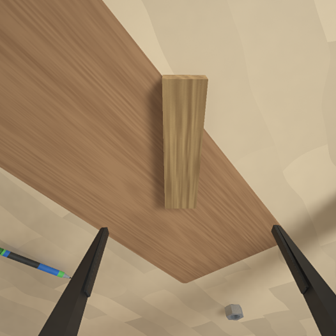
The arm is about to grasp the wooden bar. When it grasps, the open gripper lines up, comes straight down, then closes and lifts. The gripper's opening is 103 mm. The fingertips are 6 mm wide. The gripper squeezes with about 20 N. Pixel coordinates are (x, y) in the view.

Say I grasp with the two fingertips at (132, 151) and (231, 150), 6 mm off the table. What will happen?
It's held firmly, and lifts cleanly.
